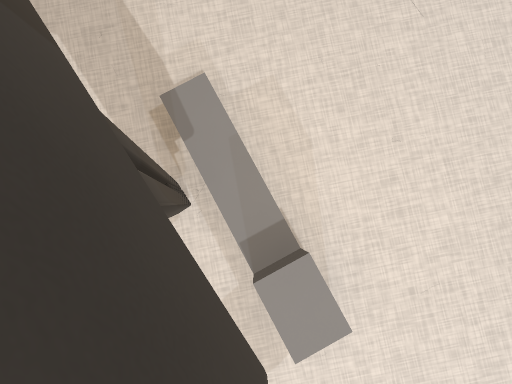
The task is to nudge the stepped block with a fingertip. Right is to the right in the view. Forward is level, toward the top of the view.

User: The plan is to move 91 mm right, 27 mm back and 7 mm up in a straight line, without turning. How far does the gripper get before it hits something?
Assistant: About 18 mm
